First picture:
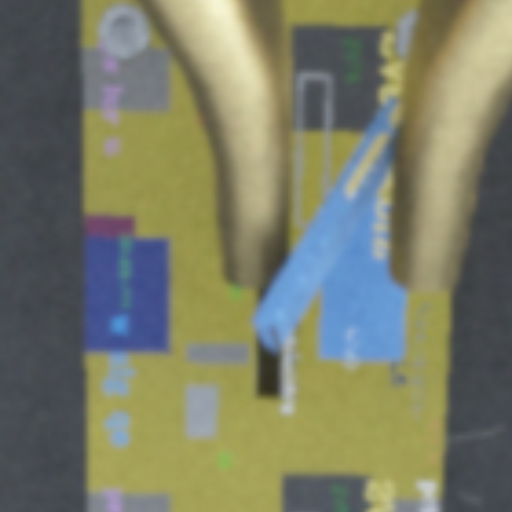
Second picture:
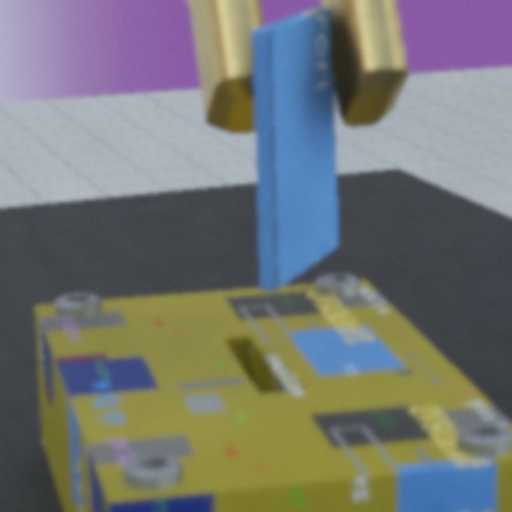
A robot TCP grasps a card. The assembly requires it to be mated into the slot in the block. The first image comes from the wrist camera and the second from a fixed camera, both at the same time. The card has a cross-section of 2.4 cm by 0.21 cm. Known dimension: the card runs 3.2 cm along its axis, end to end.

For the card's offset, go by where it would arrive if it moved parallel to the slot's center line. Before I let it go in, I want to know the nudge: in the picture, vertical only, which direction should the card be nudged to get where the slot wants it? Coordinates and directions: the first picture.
Down
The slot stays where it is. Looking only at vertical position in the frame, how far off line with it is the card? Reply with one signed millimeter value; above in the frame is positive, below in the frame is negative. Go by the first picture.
+2.8 mm
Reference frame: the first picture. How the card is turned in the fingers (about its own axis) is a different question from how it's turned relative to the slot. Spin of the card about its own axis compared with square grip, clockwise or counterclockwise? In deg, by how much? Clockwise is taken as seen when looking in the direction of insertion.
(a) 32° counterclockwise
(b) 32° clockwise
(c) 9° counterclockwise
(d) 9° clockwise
b
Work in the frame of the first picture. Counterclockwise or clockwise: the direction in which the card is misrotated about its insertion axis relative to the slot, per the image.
clockwise
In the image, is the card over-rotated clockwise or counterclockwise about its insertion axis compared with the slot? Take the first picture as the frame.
clockwise
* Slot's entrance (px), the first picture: x=271, y=297
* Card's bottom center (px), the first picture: x=324, y=263
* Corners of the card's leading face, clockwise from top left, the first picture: x=371, y=170, x=386, y=180, x=278, y=353, x=264, y=343
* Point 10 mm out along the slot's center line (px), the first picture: x=268, y=287
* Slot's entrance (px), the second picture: x=255, y=362
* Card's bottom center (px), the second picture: x=300, y=268
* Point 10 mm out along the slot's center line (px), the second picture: x=253, y=286
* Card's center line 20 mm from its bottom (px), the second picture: x=296, y=113
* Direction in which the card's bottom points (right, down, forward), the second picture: [0.01, 0.97, 0.25]
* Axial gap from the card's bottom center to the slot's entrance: 11.1 mm
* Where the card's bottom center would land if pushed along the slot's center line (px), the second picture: x=302, y=352
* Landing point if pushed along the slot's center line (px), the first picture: x=322, y=275
